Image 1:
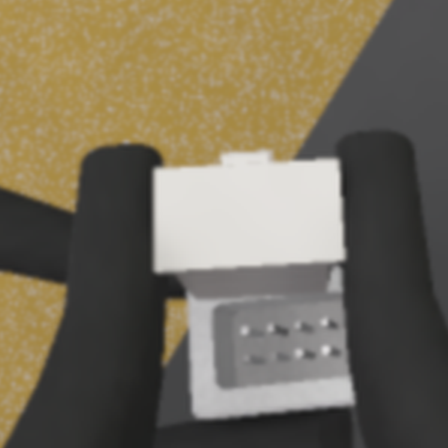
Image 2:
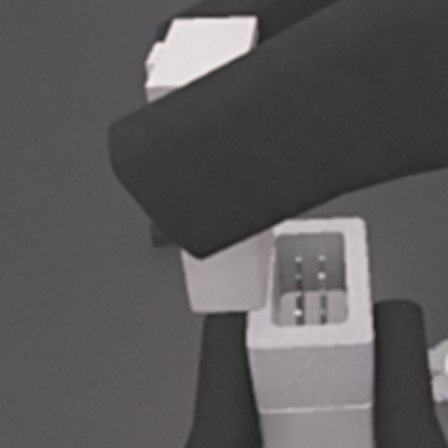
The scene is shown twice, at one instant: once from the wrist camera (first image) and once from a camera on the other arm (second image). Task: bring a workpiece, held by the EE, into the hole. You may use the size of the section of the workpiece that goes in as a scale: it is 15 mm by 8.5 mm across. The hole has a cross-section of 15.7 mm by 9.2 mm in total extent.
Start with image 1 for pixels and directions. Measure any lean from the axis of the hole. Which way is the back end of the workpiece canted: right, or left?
It's canted right.

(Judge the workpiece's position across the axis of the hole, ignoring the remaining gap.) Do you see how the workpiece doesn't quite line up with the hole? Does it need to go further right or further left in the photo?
It needs to go further right.

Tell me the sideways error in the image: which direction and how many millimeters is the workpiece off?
Left, 2 mm

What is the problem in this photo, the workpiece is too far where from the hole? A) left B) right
A

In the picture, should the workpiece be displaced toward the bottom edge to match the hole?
Yes

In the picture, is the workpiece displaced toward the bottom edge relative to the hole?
No
